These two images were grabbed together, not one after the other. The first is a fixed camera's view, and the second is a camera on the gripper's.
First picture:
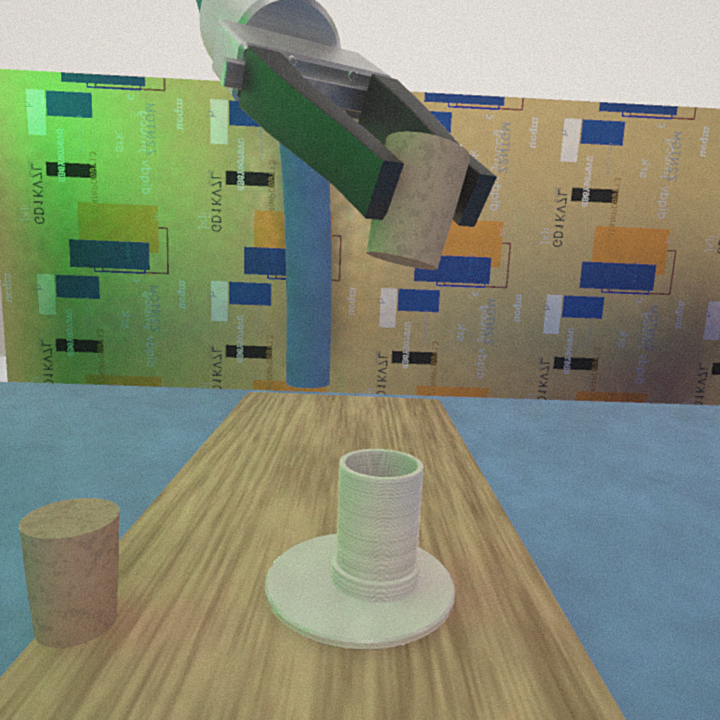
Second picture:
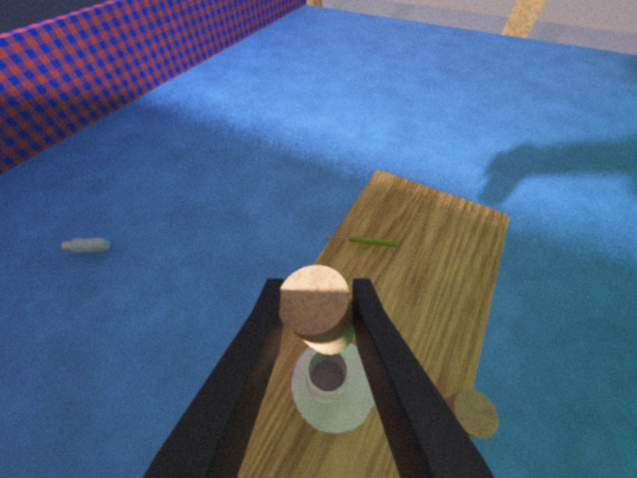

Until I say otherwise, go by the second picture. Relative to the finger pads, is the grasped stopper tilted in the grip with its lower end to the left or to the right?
Right
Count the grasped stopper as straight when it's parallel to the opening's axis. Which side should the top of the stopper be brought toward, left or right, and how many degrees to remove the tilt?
Right, 12°
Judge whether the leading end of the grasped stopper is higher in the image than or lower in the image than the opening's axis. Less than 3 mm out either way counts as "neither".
Higher
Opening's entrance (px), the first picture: [381, 462]
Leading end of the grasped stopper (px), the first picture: [401, 261]
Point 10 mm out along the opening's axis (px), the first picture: [382, 440]
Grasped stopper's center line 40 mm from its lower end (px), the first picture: [425, 158]
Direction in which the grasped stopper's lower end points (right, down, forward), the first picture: [-0.23, 0.97, 0.08]
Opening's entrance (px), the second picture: [327, 369]
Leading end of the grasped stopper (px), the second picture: [330, 328]
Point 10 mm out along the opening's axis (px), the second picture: [327, 367]
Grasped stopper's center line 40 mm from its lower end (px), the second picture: [314, 300]
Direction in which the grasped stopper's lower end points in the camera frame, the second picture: [0.22, 0.58, 0.79]
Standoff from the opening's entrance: 85.3 mm
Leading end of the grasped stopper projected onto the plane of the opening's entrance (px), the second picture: [327, 360]
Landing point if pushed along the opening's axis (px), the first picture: [390, 468]
